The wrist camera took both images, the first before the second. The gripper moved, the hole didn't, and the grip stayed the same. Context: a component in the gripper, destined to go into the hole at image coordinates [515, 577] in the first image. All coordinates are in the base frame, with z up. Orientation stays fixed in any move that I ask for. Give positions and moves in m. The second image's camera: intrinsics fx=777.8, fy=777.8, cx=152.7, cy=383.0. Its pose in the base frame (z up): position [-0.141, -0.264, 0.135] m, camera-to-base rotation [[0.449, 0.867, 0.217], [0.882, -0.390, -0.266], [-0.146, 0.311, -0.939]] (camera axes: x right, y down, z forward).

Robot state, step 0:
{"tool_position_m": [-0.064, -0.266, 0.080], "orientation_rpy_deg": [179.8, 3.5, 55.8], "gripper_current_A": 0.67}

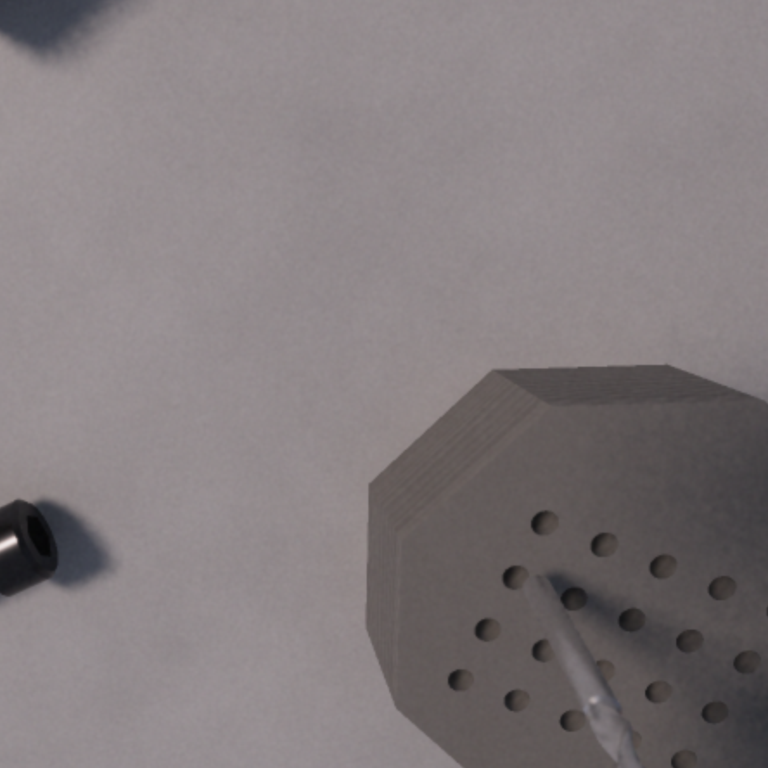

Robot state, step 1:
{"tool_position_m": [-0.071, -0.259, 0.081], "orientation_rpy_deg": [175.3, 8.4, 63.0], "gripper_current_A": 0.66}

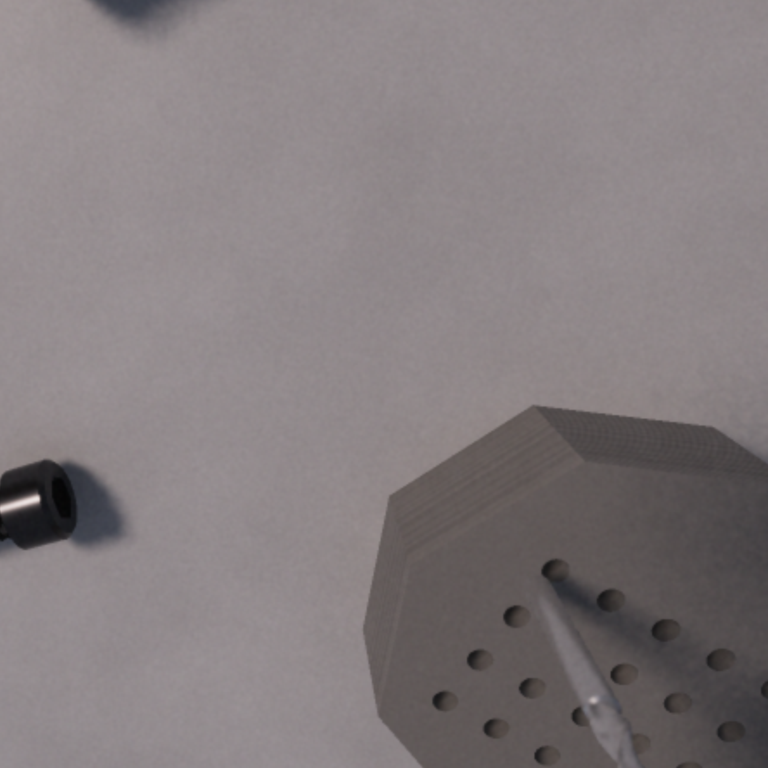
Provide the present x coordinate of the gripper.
-0.071
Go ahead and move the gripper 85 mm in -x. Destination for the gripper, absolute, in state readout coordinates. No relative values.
[-0.156, -0.259, 0.081]
